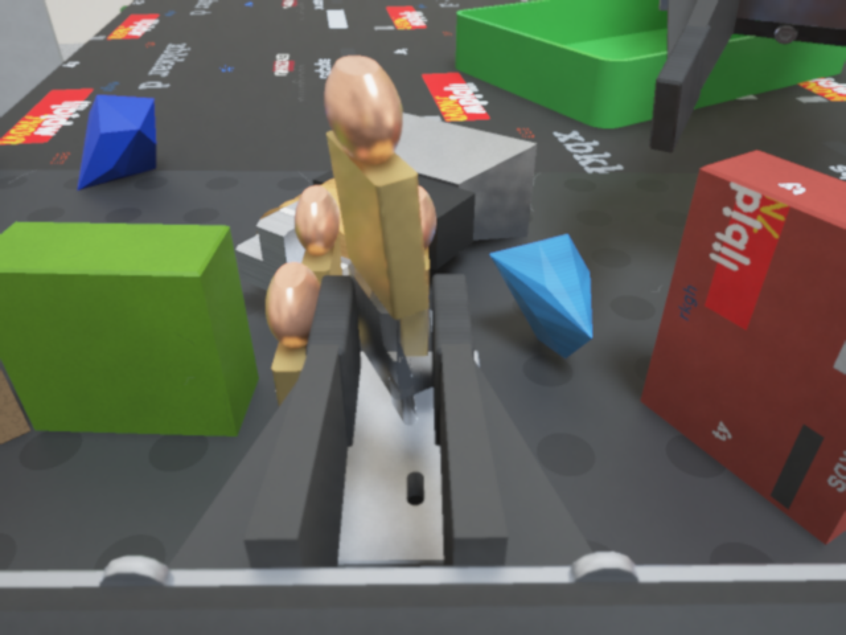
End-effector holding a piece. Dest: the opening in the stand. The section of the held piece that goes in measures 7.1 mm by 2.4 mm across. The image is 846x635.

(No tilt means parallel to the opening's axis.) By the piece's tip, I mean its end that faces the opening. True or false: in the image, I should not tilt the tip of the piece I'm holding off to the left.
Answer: False

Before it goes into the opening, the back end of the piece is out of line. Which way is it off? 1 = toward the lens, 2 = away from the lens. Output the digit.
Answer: 1

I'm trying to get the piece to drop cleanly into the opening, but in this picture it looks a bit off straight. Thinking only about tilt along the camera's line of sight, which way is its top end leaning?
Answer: Toward the camera

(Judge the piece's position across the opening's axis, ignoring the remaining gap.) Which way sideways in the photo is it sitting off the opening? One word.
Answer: left

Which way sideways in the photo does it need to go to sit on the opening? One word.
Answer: right

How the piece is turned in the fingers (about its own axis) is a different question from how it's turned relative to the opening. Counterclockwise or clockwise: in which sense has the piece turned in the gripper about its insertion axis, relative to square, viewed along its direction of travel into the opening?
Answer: Counterclockwise

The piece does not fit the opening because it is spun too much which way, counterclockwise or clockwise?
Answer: counterclockwise

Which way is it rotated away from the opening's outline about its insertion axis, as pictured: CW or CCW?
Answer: CCW
